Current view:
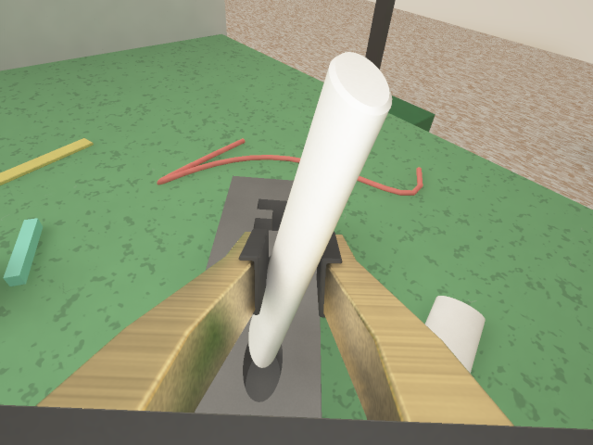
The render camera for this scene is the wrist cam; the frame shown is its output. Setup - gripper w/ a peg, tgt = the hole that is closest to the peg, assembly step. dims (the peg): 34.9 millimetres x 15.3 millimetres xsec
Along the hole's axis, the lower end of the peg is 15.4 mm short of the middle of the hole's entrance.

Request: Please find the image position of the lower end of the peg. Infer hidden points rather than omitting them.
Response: (265,332)
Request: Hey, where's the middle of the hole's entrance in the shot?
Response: (263,360)
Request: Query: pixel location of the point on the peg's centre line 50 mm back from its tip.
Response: (289,266)
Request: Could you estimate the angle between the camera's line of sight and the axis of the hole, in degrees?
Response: 25°
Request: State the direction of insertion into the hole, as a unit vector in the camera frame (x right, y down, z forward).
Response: [-0.07, 0.73, 0.68]
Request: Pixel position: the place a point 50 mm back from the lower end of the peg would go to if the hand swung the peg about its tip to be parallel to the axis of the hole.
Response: (265,263)
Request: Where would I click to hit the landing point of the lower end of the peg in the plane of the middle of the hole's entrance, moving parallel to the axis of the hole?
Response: (264,347)
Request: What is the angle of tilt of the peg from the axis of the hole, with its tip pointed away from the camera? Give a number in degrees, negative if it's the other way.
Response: 1
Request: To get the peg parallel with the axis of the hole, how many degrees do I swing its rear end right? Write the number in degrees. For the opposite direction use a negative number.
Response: -10
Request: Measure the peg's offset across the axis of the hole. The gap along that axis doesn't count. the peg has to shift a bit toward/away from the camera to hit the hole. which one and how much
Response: toward, 6 mm
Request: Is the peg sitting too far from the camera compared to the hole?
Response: Yes
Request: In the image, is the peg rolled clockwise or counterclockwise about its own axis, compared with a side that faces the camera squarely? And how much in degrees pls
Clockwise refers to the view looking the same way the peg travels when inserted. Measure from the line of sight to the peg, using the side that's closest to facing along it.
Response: Counterclockwise, 13°
